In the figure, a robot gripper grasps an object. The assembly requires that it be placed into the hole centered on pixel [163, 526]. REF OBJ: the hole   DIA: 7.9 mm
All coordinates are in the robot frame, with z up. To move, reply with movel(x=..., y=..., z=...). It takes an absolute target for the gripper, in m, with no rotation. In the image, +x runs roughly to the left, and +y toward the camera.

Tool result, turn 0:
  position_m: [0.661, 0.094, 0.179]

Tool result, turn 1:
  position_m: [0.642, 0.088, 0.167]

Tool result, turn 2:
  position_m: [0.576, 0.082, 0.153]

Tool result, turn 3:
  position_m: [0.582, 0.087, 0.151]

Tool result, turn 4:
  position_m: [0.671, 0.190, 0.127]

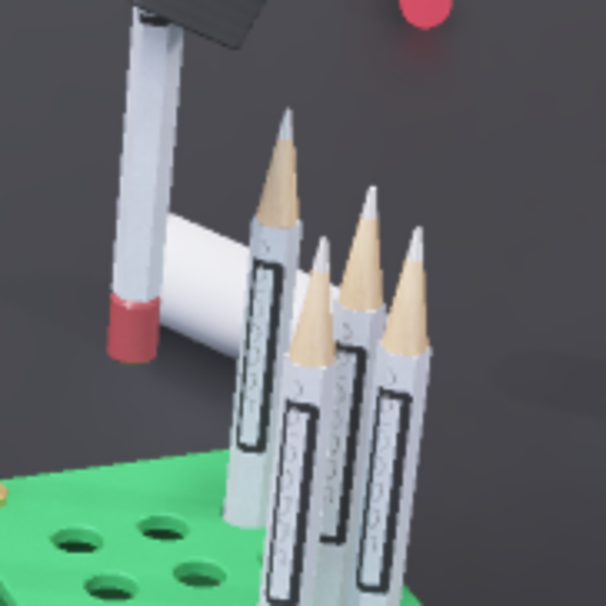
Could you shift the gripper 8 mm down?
movel(x=0.671, y=0.190, z=0.119)
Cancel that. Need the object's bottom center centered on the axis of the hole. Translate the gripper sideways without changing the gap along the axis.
movel(x=0.664, y=0.191, z=0.127)
